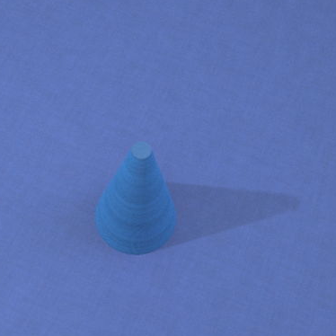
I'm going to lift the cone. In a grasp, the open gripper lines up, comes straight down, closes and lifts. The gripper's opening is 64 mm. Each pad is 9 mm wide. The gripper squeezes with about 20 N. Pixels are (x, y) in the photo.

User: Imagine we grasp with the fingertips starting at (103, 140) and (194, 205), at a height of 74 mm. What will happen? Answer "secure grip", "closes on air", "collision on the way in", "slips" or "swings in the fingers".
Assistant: secure grip
